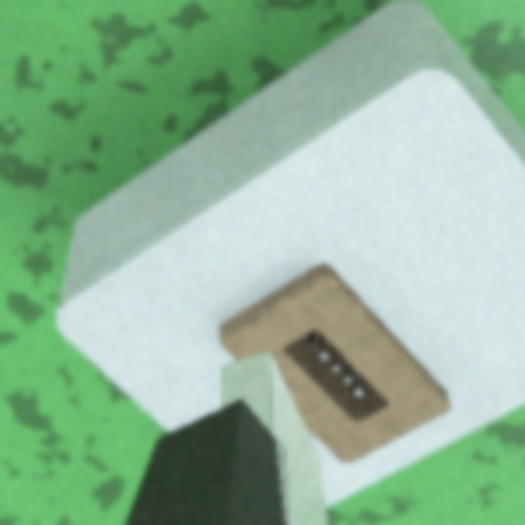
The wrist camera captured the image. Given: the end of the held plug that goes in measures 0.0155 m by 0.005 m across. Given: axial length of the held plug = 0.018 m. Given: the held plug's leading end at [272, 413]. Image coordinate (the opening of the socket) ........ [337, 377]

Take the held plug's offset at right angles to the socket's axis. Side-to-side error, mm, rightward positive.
-7.4 mm

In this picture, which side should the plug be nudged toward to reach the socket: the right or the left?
It should be nudged toward the right.

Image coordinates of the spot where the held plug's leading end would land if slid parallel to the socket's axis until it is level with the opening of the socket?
[263, 264]

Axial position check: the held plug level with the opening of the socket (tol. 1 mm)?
No

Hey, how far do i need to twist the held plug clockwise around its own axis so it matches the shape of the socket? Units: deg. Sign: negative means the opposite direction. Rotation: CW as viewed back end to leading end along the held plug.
-17

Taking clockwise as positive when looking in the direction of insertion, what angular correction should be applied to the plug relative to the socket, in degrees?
-17°

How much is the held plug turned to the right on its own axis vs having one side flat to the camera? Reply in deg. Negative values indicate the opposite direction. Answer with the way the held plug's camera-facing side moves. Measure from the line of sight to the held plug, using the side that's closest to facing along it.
-17

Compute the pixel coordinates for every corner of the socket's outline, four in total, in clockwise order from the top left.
[281, 348], [316, 327], [391, 405], [356, 424]

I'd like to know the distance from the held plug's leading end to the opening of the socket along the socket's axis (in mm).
23.9 mm

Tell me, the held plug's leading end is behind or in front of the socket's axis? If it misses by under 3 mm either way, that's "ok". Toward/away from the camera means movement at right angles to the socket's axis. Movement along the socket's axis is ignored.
In front

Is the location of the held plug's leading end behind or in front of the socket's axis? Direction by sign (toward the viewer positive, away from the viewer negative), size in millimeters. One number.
18.1

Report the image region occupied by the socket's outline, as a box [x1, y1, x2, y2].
[281, 327, 391, 424]

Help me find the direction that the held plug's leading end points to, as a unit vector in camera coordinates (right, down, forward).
[0.04, -0.49, 0.87]
